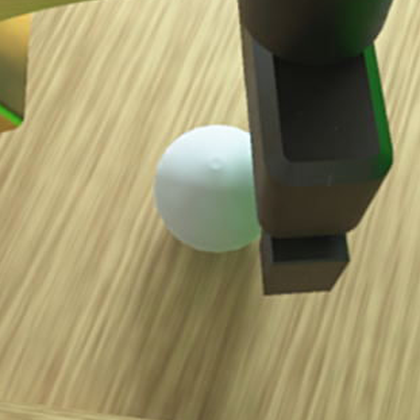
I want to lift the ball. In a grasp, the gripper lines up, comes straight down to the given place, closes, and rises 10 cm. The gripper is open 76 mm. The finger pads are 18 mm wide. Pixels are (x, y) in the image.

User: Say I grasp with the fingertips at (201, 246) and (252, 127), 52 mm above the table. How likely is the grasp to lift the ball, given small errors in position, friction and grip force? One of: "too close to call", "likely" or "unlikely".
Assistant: too close to call
